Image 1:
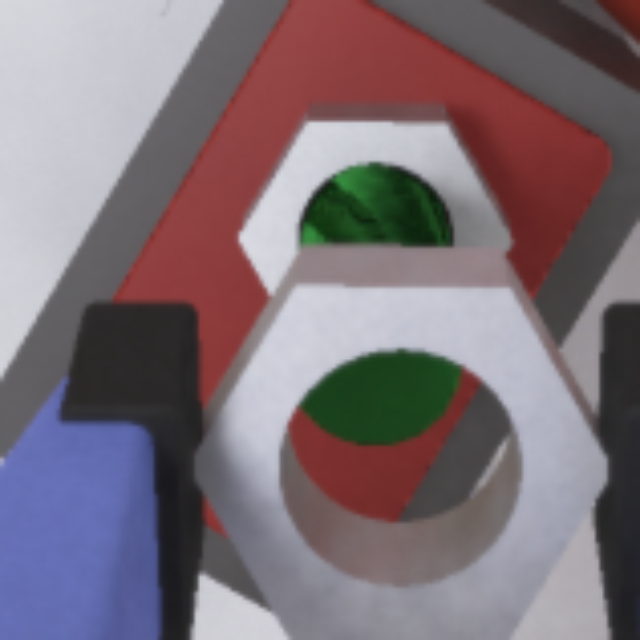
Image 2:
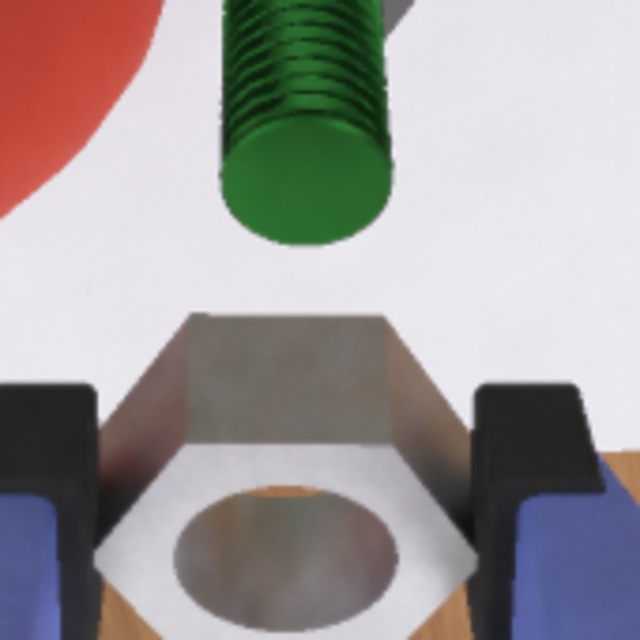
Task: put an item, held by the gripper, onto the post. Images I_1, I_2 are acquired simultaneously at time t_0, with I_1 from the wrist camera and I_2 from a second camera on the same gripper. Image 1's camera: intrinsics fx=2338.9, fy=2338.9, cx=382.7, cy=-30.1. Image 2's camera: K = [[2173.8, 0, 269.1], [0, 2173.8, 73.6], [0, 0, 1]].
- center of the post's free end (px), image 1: [373, 360]
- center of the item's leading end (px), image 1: [399, 412]
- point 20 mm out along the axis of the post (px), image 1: [372, 427]
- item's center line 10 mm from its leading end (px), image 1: [400, 452]
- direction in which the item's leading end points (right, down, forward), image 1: [0.00, -0.10, 1.00]
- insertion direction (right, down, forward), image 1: [0.00, -0.10, 1.00]
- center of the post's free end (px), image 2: [306, 186]
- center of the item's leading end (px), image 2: [284, 426]
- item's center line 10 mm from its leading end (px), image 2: [285, 524]
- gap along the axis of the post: 26.0 mm
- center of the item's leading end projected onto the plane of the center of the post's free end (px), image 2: [283, 211]
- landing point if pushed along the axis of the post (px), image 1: [397, 327]
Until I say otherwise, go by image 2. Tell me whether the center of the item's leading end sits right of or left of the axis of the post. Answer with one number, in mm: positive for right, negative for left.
-2.1
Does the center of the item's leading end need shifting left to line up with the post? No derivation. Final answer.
no
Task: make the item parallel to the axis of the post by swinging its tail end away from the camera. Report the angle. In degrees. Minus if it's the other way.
0
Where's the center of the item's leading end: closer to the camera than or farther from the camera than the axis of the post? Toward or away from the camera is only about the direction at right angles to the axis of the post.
farther
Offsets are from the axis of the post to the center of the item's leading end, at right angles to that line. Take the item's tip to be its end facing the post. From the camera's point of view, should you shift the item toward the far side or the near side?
The near side
